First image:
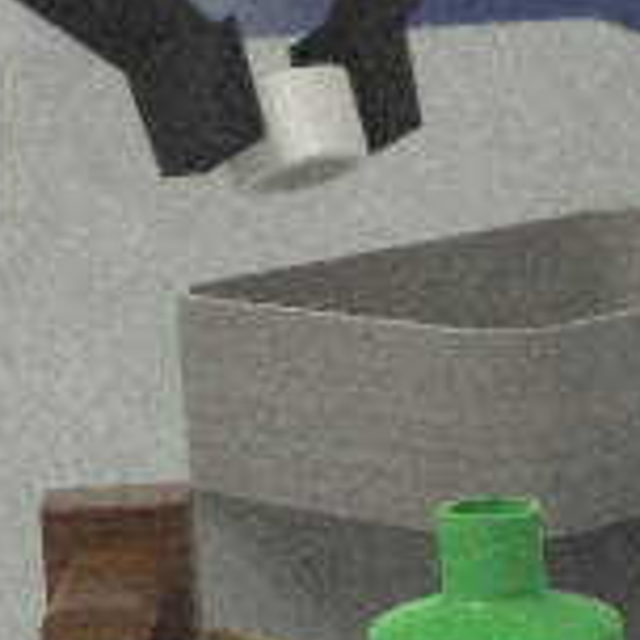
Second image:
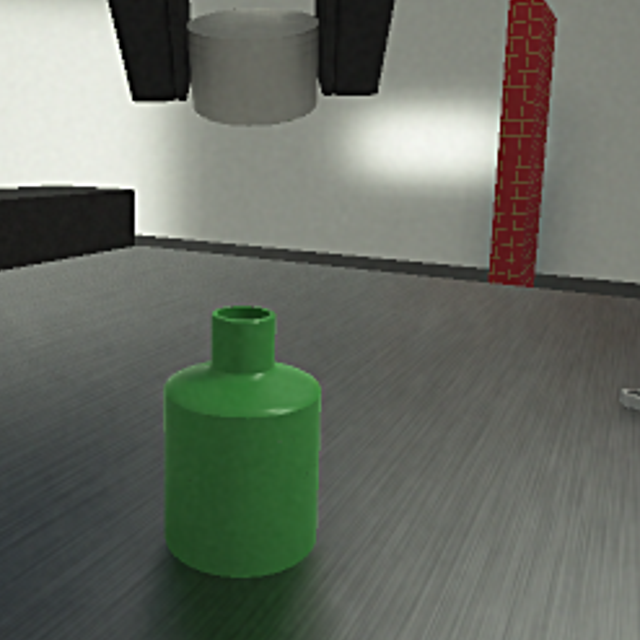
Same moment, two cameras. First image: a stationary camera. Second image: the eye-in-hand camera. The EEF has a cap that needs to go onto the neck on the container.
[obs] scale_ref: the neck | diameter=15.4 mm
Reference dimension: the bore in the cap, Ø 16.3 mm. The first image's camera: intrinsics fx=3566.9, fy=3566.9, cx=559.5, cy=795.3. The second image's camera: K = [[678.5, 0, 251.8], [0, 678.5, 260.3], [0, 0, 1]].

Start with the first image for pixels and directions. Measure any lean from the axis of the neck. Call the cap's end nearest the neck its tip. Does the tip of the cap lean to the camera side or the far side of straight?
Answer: It leans to the camera side, by 19°.
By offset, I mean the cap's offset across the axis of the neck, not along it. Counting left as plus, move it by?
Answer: -25.2 mm
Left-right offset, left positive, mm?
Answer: 25.2 mm
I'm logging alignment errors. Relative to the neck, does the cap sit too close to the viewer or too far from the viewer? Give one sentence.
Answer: It sits too far from the viewer.
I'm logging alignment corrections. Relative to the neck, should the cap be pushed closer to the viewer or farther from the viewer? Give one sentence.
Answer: It should be pushed closer to the viewer.
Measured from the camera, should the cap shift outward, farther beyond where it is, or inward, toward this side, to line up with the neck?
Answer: Inward
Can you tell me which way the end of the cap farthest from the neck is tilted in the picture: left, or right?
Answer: Left
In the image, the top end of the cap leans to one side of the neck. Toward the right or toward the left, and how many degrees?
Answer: Toward the left, 12°
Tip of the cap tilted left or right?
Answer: Right
